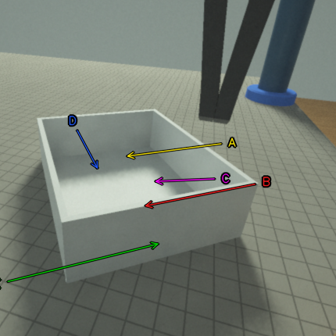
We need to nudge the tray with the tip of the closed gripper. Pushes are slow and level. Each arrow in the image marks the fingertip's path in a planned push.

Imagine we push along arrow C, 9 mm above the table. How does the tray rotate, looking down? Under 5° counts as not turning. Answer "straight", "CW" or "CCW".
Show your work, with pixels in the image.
The push goes from (214, 178) to (155, 181).
In the image, it goes mostly left.
The center of mass is at (124, 176). Projected to the push's height, it's at (123, 183).
The push's line passes through the center of mass.
Pushing left, through the center of mass, slides it with almost no turn.
Answer: straight
